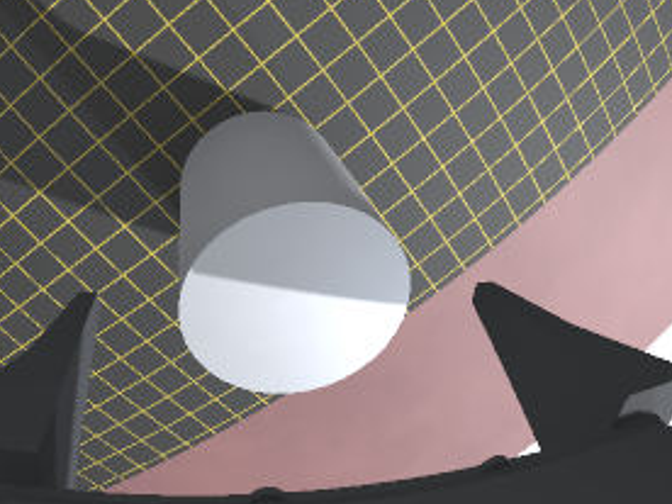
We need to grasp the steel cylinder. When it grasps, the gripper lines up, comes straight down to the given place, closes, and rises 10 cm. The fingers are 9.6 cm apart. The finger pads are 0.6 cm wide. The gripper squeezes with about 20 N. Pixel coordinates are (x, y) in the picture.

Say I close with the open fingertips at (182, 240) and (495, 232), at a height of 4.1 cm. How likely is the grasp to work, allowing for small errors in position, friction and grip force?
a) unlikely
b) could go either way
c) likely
b
